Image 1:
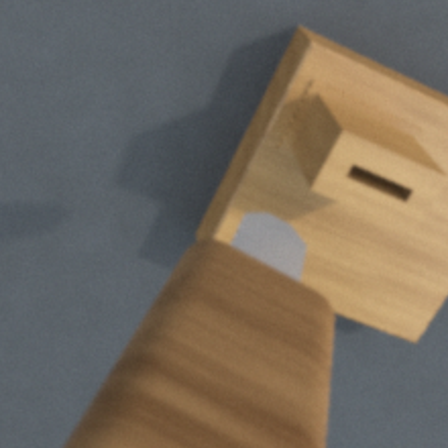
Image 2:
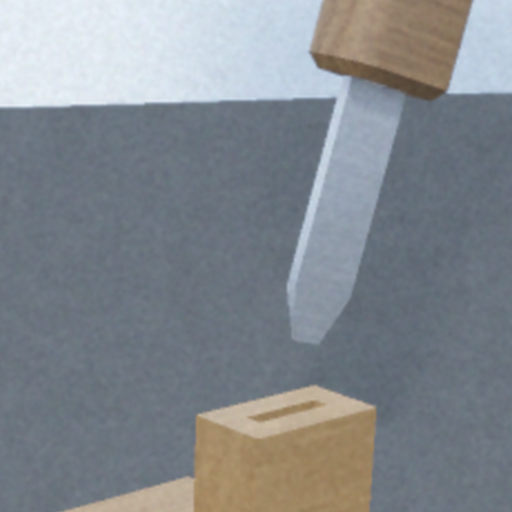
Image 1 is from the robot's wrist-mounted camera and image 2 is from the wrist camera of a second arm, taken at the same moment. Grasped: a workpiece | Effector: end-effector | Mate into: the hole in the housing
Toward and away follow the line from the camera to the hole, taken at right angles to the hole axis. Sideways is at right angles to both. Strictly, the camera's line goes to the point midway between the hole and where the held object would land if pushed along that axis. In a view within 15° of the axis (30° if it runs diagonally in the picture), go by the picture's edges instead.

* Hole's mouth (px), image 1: (380, 183)
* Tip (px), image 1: (278, 220)
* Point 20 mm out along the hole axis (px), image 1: (409, 227)
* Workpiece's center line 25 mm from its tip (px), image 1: (263, 264)
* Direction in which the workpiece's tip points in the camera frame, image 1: [0.16, -0.34, 0.93]
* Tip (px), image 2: (305, 342)
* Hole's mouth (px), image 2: (287, 411)
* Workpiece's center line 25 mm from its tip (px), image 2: (348, 185)
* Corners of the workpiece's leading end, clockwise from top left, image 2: (292, 339), (314, 343), (318, 344), (296, 341)
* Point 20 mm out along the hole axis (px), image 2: (294, 277)
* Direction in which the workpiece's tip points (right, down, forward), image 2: [-0.25, 0.95, 0.18]
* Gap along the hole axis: 5 mm
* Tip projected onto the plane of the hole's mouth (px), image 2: (303, 370)
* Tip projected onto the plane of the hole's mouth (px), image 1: (274, 211)

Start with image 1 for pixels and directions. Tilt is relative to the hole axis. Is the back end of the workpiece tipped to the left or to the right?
left

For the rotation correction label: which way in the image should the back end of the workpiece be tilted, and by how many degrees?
Right, 8°

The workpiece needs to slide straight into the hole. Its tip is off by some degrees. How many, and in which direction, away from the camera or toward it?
14 degrees, away from the camera.

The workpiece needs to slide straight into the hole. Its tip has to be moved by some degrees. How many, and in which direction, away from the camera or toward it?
14 degrees, toward the camera.
